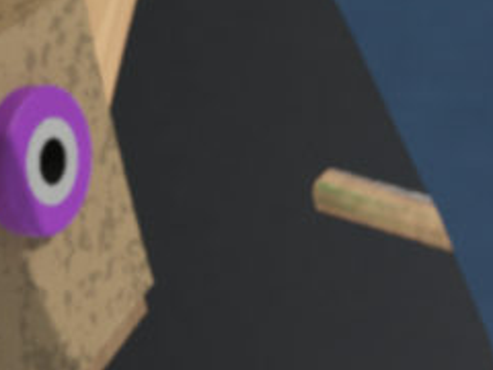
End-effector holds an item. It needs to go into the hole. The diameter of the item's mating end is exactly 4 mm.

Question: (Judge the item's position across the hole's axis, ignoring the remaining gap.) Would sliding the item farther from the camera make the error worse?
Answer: Yes
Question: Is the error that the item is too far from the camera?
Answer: Yes
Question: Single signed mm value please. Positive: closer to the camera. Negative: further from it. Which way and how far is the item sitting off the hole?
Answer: -1.6
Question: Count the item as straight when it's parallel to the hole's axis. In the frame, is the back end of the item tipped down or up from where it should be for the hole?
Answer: down
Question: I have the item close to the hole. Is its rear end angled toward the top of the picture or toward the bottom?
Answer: Bottom
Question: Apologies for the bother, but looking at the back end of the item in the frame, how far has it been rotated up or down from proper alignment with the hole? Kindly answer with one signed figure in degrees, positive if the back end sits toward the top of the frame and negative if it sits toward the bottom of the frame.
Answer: -12°
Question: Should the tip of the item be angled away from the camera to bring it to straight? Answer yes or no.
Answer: no
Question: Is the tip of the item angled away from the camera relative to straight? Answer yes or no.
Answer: yes
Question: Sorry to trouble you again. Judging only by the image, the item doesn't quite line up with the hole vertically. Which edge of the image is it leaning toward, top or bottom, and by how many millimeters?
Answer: Bottom, 1.4 mm
